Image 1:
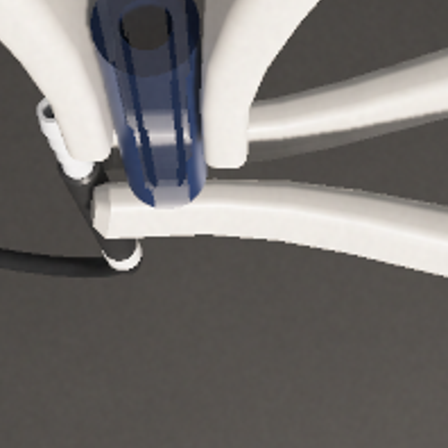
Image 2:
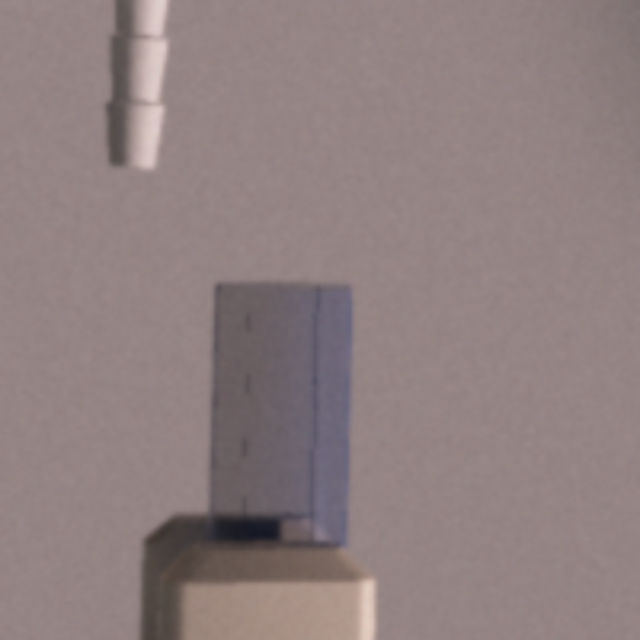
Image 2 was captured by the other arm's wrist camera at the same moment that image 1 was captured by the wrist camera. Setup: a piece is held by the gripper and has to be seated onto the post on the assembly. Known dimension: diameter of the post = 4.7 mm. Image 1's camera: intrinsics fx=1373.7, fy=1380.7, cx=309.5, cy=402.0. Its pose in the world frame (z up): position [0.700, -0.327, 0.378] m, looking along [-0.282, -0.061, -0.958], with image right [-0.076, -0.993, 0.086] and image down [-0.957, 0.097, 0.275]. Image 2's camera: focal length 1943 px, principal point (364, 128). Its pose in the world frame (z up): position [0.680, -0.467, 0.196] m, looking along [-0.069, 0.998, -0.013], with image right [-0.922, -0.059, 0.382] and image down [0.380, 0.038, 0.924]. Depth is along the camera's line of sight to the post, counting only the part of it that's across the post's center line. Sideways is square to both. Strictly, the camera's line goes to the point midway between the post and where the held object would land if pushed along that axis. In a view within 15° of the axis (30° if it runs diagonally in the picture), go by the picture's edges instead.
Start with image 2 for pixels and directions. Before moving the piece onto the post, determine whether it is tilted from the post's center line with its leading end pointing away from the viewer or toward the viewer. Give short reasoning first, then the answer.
Leading end at (283, 283)
10 mm back along its center line: (280, 419)
If it were straight, that would be at (276, 418)
The difference has a component of 1.4 px toward the viewer
At about 2.22 px/mm, that's 1.4 / 2.22 = 0.6 mm
Its rear end leans asin(0.6 / 10) = 3° that way, so its leading end points away from the viewer
So: Away
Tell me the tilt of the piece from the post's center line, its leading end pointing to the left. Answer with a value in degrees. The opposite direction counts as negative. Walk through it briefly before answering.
Leading end at (283, 283)
10 mm back along its center line: (280, 419)
If it were straight, that would be at (276, 418)
The difference has a component of 4.0 px to the right
At about 13.48 px/mm, that's 4.0 / 13.48 = 0.3 mm
Its rear end leans asin(0.3 / 10) = 2° that way, so its leading end points to the left
So: +2
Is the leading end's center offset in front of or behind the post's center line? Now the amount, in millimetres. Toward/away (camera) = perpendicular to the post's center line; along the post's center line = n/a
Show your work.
Image 2: leading end at (283, 283), post at (131, 166)
Image 1: leading end at (166, 170), post at (50, 109)
Let g be the gap along the axis, d the offset away from image 2's camera, and s the offset to the right in image 2
s ≈ 12.3 mm
In image 2 it looks 8.1 mm out along the axis: 1.0 g - 0.03 d = 8.1
In image 1 it looks 9.5 mm across the axis (right is positive): -0.92 d - 0.39 s = 9.5
Solving: g = 7.6 mm, d = -15.5 mm
So: 15.5 mm in front
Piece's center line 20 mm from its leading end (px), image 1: (158, 116)
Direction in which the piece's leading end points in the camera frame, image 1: [-0.06, 0.14, 0.99]
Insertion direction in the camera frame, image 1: [0.00, 0.16, 0.99]
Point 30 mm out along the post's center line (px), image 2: (110, 532)
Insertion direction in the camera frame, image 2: [0.06, -1.00, -0.01]
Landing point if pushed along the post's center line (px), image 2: (289, 181)
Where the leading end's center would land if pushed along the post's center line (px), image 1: (172, 189)
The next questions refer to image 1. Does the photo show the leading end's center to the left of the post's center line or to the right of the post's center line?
Right
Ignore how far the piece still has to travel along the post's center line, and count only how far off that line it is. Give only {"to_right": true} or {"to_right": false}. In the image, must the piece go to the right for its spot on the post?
{"to_right": false}
